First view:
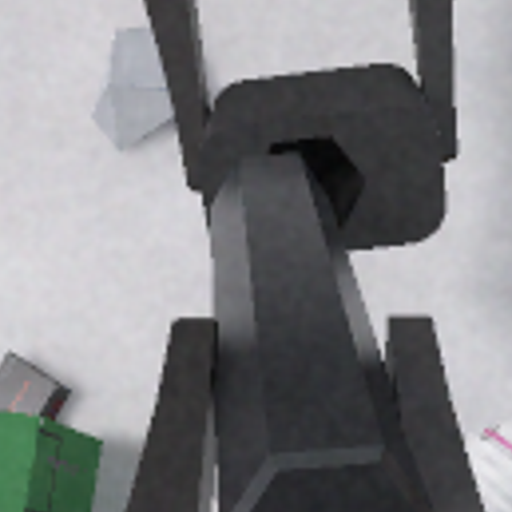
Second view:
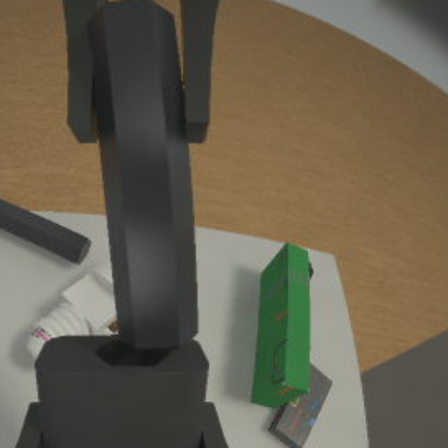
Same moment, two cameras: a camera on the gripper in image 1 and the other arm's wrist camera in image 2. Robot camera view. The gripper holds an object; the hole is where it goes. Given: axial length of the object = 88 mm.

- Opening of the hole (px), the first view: [308, 187]
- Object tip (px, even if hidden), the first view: [269, 201]
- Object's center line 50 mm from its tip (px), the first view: [294, 340]
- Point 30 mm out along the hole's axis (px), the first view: [310, 257]
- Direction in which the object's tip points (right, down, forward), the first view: [-0.09, -0.40, 0.91]
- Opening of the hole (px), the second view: [132, 352]
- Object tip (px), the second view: [158, 338]
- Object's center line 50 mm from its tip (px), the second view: [143, 146]
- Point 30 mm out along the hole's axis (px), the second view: [133, 239]
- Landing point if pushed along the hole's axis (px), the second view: [157, 351]
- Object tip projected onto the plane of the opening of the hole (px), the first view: [270, 193]
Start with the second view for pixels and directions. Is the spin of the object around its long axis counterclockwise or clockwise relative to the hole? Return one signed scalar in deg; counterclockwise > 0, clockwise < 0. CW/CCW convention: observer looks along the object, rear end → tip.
-6
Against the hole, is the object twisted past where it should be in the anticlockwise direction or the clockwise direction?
clockwise
